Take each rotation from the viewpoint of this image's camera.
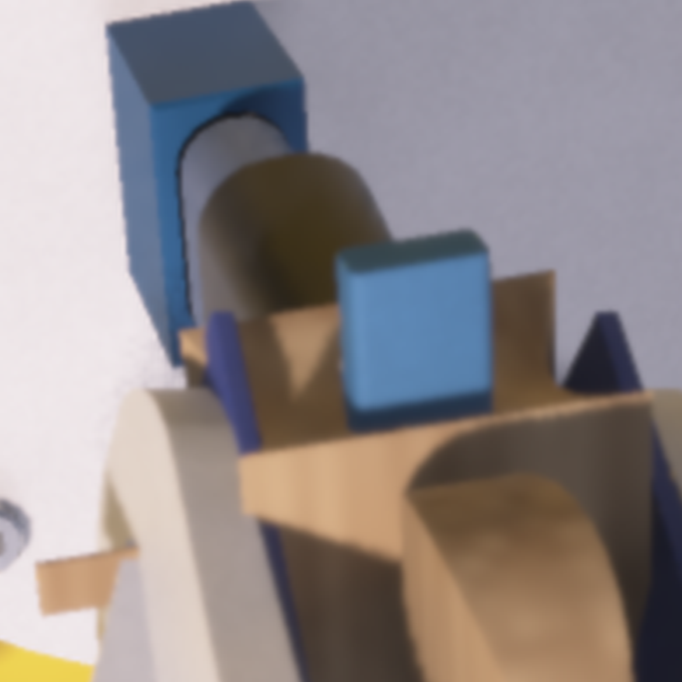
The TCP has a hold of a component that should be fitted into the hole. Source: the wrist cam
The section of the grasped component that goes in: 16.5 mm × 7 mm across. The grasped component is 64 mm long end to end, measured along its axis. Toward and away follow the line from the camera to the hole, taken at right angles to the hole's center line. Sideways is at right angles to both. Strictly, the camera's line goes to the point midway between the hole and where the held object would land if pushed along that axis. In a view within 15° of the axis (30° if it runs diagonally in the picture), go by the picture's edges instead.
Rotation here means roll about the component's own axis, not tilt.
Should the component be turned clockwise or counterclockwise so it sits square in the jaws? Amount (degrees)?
Clockwise, 11 degrees
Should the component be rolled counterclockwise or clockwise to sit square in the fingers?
Clockwise
